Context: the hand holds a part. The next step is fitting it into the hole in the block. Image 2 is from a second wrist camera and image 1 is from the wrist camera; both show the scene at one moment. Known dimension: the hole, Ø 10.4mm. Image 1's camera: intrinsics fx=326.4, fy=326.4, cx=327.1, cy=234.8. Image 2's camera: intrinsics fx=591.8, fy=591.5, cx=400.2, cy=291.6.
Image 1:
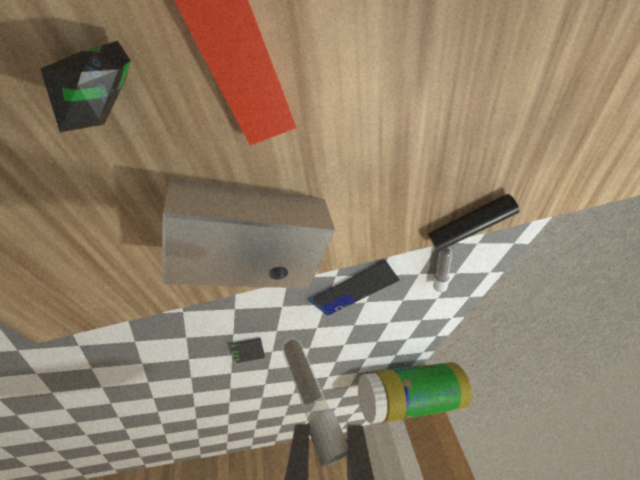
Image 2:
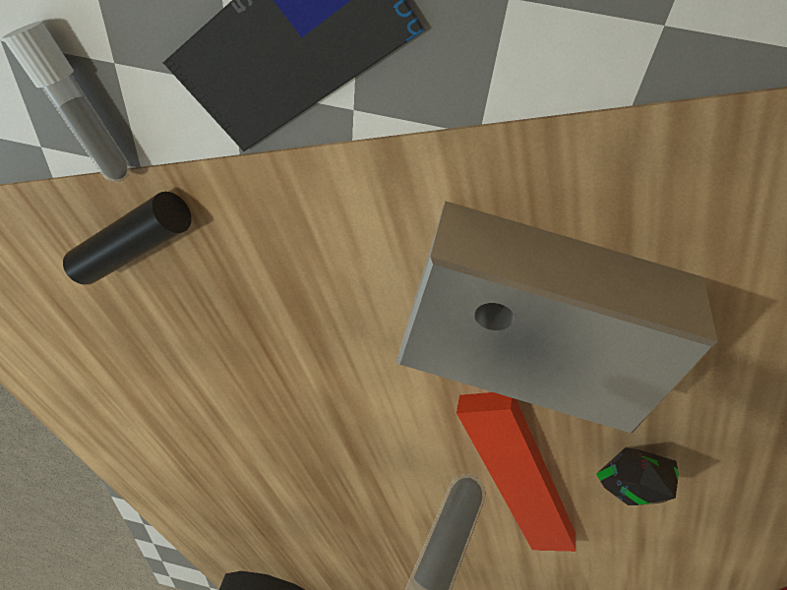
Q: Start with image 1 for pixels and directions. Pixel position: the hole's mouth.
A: (278, 273)
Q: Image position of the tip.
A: (288, 339)
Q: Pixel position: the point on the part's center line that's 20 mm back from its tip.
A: (307, 385)
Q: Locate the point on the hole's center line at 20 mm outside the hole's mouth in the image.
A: (282, 305)
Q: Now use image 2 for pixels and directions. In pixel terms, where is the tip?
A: (473, 477)
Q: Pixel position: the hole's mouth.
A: (494, 316)
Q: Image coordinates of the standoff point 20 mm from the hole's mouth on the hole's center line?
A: (486, 375)
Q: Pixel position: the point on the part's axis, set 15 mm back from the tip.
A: (449, 538)
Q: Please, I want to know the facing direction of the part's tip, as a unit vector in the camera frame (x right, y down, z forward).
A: [0.42, -0.64, 0.65]
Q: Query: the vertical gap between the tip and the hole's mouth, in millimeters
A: 43
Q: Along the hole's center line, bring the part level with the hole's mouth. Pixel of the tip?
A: (491, 338)
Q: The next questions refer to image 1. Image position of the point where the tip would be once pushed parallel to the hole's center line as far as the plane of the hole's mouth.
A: (277, 262)
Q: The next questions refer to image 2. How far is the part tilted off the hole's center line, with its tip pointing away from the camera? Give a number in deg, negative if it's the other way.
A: 0
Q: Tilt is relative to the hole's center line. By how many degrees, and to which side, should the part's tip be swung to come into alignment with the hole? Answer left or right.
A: 13 degrees, left
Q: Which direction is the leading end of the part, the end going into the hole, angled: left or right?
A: right
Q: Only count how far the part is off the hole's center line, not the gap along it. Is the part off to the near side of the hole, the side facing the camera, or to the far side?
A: far
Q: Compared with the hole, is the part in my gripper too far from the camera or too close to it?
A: It's too far from the camera.
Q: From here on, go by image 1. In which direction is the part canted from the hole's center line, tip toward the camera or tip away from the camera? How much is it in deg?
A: 1° toward
